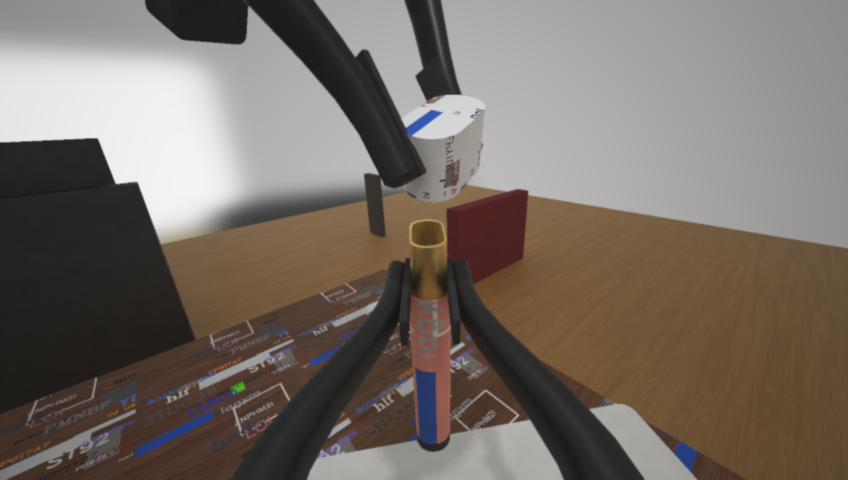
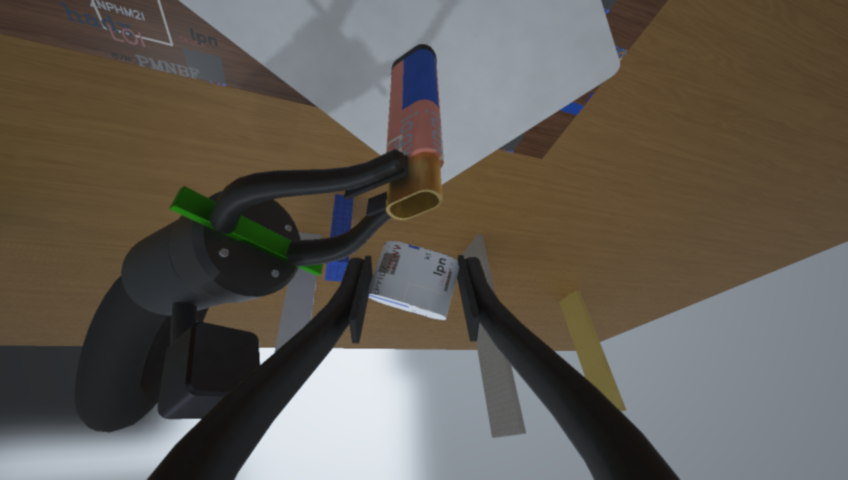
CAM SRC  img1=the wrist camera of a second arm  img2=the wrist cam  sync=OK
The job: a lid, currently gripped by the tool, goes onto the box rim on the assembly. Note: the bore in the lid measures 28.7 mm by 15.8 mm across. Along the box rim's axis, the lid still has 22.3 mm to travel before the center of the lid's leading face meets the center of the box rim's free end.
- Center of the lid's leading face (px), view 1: [442, 175]
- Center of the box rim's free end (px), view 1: [427, 232]
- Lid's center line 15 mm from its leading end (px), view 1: [443, 136]
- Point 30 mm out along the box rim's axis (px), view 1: [425, 154]
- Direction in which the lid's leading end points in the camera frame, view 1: [0.03, 0.71, 0.71]
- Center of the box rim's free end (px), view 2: [413, 205]
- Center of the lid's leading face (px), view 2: [421, 255]
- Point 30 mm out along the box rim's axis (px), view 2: [413, 266]
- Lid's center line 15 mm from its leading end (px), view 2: [411, 289]
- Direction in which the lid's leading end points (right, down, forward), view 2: [0.28, -0.89, 0.36]
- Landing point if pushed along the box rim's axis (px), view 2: [421, 212]
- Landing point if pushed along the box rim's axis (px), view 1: [443, 231]
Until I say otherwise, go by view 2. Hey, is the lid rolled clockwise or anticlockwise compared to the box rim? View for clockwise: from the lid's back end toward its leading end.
Clockwise
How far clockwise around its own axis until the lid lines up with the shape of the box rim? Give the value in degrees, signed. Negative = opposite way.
-35
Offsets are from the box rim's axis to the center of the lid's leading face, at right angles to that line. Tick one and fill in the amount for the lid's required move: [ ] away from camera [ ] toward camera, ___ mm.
Toward camera, 5.2 mm
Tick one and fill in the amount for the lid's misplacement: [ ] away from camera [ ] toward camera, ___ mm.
Away from camera, 5.2 mm
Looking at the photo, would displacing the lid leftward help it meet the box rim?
Yes
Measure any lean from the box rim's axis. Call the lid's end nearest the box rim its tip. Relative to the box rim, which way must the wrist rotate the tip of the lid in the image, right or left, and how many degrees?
Left, 17 degrees
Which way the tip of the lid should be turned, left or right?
It should be turned to the left.
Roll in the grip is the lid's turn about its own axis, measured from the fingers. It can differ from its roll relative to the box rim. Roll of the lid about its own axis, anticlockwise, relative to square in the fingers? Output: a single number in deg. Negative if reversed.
1
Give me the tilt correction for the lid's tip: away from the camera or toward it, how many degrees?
Away from the camera, 11°
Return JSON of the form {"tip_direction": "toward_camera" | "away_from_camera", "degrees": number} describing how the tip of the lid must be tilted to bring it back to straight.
{"tip_direction": "away_from_camera", "degrees": 11}
